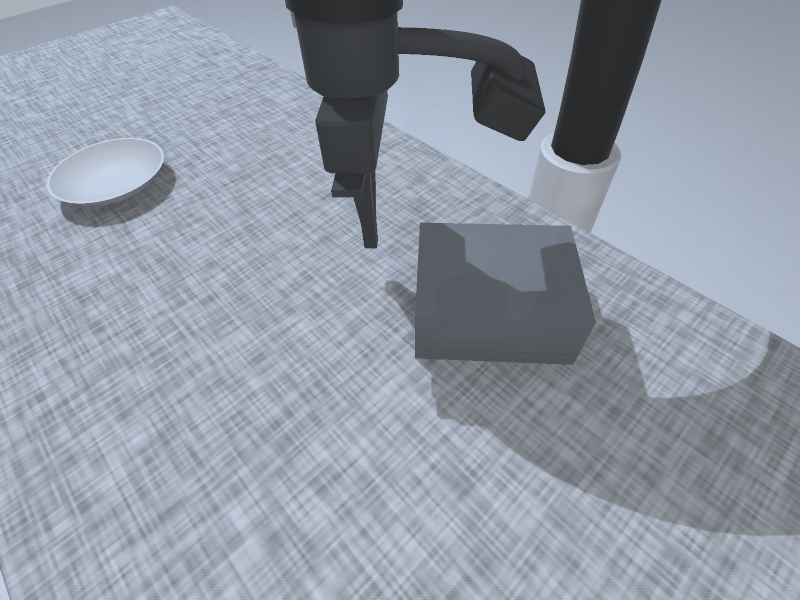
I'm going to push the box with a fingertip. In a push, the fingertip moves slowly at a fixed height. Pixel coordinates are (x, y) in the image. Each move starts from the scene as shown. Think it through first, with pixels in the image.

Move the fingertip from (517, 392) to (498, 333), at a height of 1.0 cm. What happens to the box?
Center of mass: (494, 291)
Looking along the push, its line passes 0.1 cm left of the center of mass.
That leaves almost no lever to turn it.
Answer: It slides along with almost no turn.

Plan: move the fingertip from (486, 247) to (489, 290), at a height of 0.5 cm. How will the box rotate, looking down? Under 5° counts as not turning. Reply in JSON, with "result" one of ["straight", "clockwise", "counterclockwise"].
Center of mass: (494, 291)
Looking along the push, its line passes 0.1 cm left of the center of mass.
That leaves almost no lever to turn it.
Answer: {"result": "straight"}

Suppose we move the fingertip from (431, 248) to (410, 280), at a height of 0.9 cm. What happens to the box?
Center of mass: (494, 291)
Looking along the push, its line passes 7.6 cm right of the center of mass.
Pushing on the right turns it counterclockwise.
Answer: It slides, and turns counterclockwise by about 20° (seen from above).
